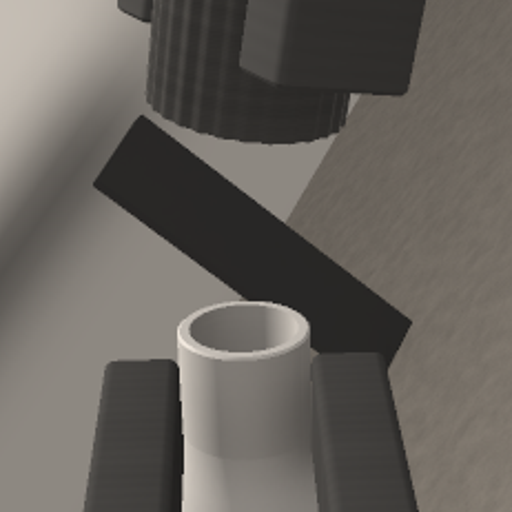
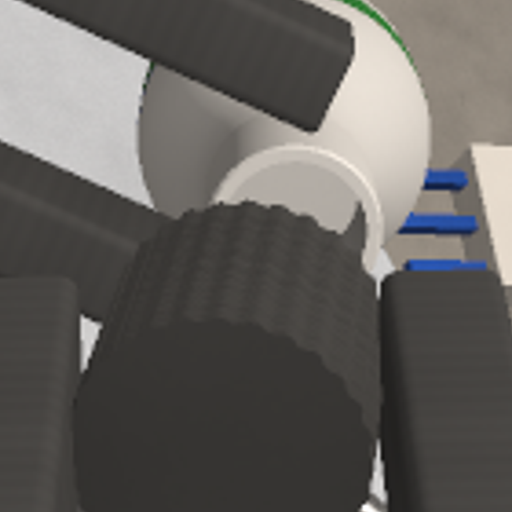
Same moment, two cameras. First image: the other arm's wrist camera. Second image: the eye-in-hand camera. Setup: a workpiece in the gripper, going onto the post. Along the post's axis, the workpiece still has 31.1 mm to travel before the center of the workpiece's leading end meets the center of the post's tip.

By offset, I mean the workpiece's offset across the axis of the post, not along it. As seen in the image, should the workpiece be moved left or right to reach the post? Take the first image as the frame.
Left
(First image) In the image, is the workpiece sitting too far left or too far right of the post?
Right
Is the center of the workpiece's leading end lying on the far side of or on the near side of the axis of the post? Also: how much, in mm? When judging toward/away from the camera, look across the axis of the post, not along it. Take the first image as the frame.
near side, 5 mm
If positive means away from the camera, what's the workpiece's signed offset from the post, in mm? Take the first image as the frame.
-5 mm
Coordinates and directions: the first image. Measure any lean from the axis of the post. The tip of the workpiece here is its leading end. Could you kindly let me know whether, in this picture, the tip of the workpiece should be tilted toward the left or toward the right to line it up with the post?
The tip should be tilted toward the right.
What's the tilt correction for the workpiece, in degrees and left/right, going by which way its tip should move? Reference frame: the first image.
9° right
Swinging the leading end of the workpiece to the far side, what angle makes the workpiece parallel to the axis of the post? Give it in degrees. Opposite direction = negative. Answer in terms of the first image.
-3
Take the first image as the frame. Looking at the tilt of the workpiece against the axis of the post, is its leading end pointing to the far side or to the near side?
far side
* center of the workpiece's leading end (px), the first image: (246, 106)
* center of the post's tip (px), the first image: (243, 327)
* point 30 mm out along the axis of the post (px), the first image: (235, 104)
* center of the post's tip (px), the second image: (294, 232)
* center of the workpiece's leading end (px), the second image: (248, 328)
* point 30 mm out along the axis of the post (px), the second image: (305, 334)
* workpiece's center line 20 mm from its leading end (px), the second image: (221, 442)
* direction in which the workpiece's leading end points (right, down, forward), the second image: [0.11, -0.44, 0.89]
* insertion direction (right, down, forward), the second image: [0.00, -0.34, 0.94]
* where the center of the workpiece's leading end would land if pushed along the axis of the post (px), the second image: (244, 223)
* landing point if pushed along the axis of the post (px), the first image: (253, 343)
